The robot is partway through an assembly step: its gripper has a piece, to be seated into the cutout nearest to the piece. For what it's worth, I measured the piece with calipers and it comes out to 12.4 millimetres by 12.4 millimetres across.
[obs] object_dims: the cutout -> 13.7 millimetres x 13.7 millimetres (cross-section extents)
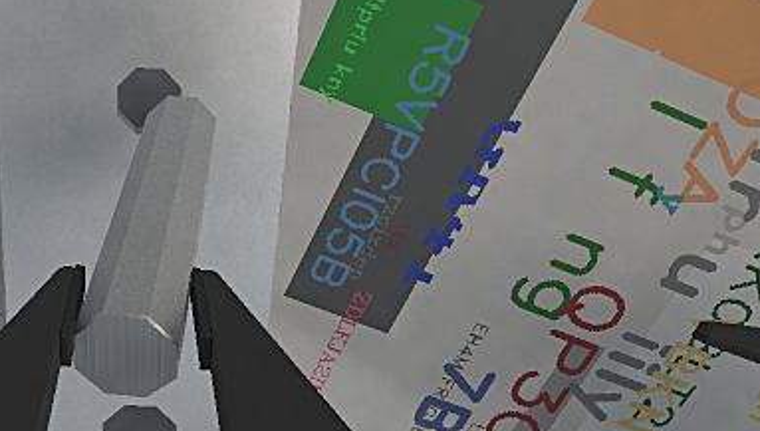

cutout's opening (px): [148, 101]
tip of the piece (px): [181, 128]
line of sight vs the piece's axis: 23.7°
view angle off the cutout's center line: 8.9°
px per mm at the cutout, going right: 4.7
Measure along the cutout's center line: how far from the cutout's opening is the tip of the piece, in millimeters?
Hard to tell when looking along the axis: roughly 14 to 32 mm. A side view would settle it.
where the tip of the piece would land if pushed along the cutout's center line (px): [176, 105]
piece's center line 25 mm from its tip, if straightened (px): [188, 159]
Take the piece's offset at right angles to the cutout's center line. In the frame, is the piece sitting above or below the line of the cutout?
Below
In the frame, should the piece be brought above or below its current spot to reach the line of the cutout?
Above
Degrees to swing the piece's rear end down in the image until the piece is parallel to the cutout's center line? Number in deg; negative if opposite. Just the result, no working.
-12.4
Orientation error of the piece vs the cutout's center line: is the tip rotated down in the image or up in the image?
up
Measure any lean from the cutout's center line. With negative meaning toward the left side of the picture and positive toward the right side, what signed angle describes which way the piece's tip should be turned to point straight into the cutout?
-7.7°
